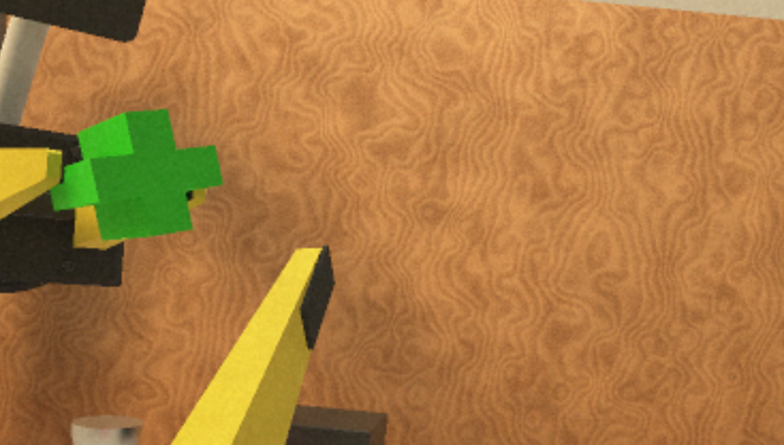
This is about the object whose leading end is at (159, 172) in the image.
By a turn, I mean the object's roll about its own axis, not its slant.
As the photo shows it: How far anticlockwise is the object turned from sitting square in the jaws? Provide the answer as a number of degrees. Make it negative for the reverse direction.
16
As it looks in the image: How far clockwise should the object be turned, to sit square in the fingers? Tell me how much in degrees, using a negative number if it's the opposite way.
16
